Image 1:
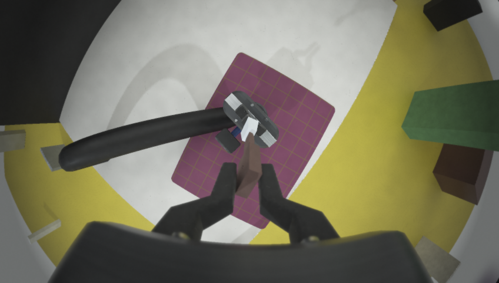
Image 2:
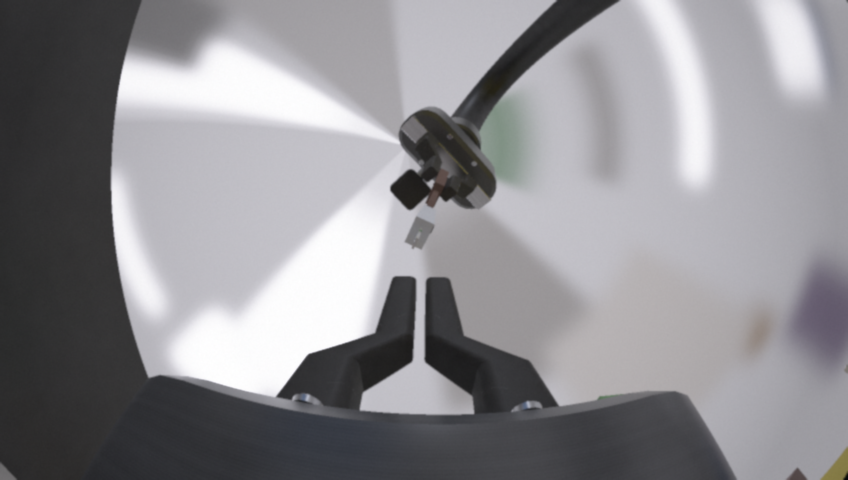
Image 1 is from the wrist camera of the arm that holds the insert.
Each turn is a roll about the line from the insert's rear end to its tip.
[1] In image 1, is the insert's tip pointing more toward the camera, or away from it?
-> Away
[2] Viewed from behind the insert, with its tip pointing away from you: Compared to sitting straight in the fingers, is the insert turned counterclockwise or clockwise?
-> Clockwise
